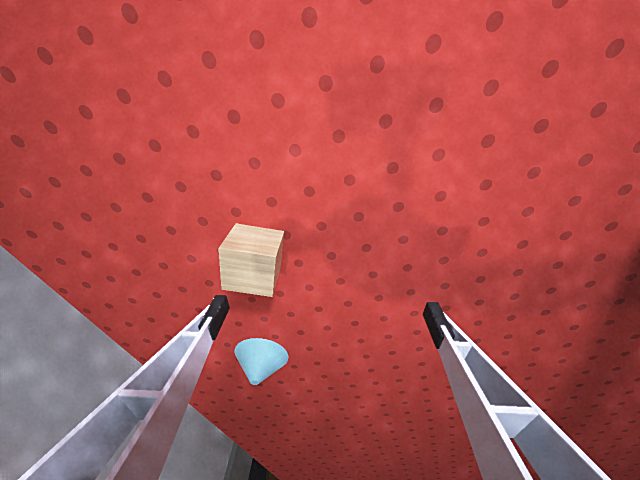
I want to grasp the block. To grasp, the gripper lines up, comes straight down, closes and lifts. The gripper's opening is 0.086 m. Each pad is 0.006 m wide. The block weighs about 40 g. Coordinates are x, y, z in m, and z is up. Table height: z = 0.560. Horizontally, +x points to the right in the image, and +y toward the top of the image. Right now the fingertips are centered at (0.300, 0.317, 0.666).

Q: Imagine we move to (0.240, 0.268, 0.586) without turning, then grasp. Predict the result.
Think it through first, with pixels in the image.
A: Open fingertips: (203, 269) and (305, 272)
Their height above the table: 0.026 m
Way in: clear.
The fingers overlap it by 0.012 m from their tips.
Width at the pads: 0.042 m
Once gripped, the pads press on it about 5° from head-on.
Weight: about 40 g
Center of mass: (253, 259), 0.007 m horizontally from the middle of where it's gripped
The pads can hold that.
Answer: It's held firmly, and lifts cleanly.

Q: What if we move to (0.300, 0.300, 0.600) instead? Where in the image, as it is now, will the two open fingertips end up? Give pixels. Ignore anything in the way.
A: (266, 249) and (388, 252)

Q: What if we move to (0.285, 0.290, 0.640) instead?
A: (228, 301) and (373, 306)

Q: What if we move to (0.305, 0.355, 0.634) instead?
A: (247, 194) and (431, 198)

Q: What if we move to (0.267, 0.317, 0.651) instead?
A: (174, 277) and (346, 282)
